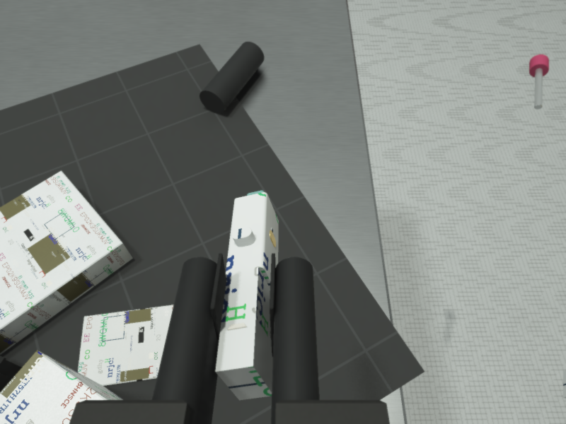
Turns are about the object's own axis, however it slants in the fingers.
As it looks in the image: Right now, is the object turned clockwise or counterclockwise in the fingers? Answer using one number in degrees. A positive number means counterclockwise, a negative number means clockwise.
16
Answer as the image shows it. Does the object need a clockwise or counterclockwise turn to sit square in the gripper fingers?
clockwise
